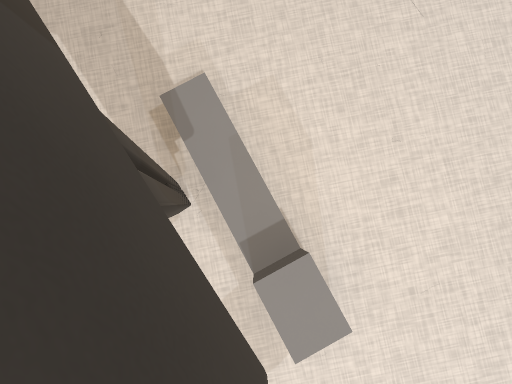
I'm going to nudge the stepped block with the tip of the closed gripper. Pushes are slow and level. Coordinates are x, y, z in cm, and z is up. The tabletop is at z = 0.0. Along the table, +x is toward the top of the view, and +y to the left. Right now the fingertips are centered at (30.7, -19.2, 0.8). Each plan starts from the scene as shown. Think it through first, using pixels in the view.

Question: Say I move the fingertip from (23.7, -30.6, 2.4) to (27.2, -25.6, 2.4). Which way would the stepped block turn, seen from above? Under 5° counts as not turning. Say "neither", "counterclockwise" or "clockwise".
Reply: Center of mass: (266, 241)
Path: (397, 336) to (296, 263)
The line of the push goes through the center of mass.
The fingertip meets that side 64° from head-on, so it slides along it, and the force ends up left of the center of mass.
That turns it clockwise.
Answer: clockwise

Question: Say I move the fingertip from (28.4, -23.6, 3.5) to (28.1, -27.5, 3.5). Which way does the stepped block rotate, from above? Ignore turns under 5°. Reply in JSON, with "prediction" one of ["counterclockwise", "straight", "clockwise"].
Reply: Center of mass: (266, 241)
Path: (256, 241) to (338, 247)
The line of the push goes through the center of mass.
That leaves almost no lever to turn it.
Answer: {"prediction": "straight"}

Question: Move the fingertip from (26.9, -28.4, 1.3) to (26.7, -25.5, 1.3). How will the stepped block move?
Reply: Center of mass: (266, 241)
Path: (346, 266) to (291, 270)
Looking along the push, its line passes 1.6 cm left of the center of mass.
Pushing on the left turns it clockwise.
Answer: It slides, and turns clockwise by about 10° (seen from above).

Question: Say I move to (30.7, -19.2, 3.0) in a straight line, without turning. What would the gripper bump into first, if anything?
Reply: Path of the gripper's tip: (177, 197) to (167, 194)
Height above the table: 0.8 cm to 3.0 cm
Nothing is in the way.
Answer: Nothing

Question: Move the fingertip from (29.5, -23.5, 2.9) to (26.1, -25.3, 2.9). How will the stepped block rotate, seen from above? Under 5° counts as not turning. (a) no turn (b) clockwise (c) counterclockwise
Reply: Center of mass: (266, 241)
Path: (254, 218) to (291, 287)
The line of the push goes through the center of mass.
That leaves almost no lever to turn it.
Answer: a
